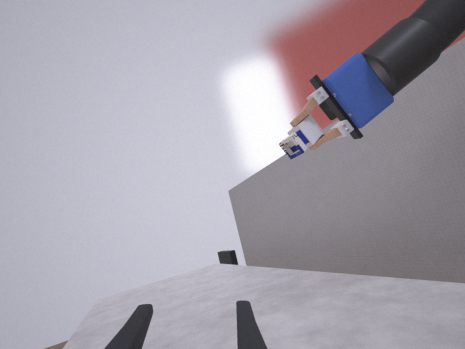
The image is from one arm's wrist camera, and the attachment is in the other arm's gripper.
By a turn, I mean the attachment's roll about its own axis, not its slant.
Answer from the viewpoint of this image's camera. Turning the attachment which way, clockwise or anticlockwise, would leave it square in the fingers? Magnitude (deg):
0.0°
